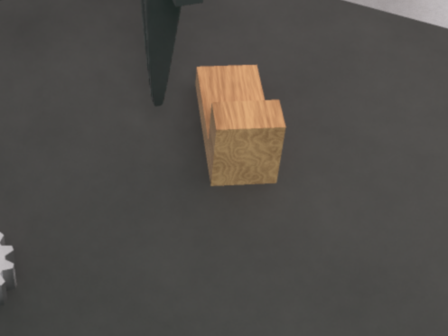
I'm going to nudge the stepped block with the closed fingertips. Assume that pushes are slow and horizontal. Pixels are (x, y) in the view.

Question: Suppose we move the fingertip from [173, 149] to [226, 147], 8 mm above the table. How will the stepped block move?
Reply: It slides, and turns counterclockwise by about 15° (seen from above).
